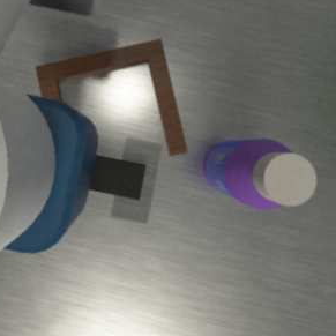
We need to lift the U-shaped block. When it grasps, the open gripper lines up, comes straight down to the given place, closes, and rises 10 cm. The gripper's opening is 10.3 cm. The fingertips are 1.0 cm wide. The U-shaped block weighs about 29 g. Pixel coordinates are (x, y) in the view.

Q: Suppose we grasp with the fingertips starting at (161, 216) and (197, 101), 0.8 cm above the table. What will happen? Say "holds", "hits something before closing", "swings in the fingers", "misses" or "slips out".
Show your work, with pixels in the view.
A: Way in: clear.
The fingers overlap it by 0.3 cm from their tips.
They meet a corner or a slope.
That's too steep for friction to hold.
Answer: slips out
